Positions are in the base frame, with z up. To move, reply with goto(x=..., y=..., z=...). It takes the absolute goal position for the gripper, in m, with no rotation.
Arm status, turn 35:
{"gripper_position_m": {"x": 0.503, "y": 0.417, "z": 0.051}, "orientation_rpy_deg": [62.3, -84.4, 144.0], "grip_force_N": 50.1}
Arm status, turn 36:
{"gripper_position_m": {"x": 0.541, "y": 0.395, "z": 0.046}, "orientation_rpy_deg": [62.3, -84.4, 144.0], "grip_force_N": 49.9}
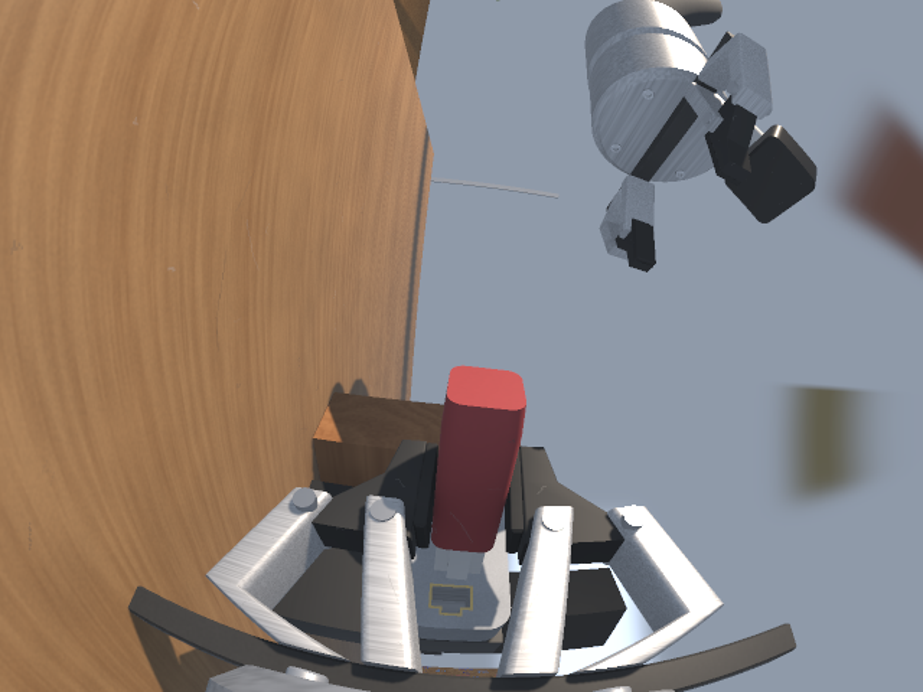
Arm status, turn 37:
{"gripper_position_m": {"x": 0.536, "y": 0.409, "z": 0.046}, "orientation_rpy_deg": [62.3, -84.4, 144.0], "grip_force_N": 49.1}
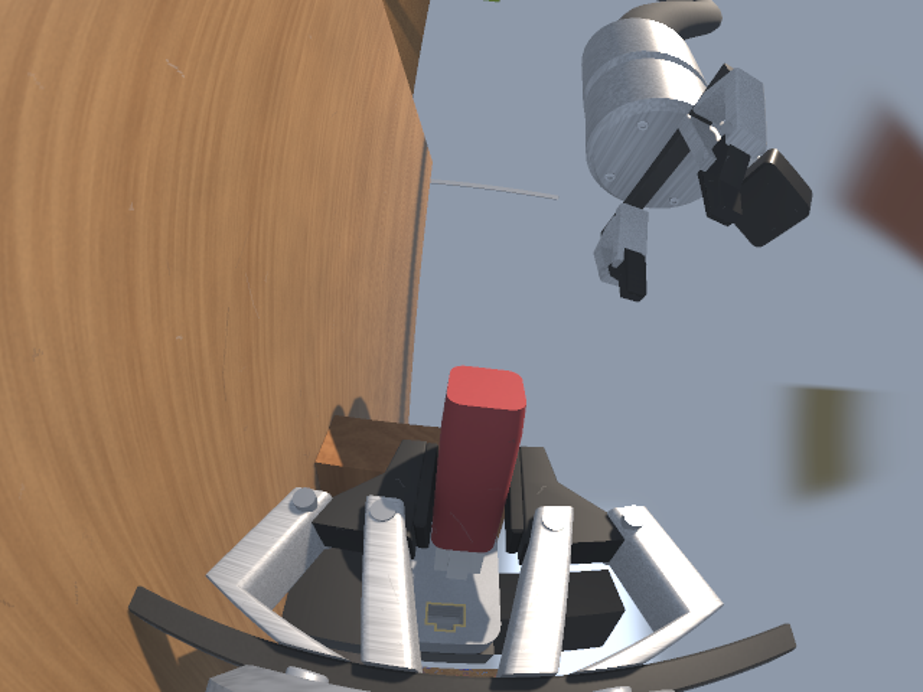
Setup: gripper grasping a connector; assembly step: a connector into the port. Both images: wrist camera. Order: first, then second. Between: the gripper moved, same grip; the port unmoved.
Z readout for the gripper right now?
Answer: 0.046
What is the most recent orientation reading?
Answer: [62.3, -84.4, 144.0]
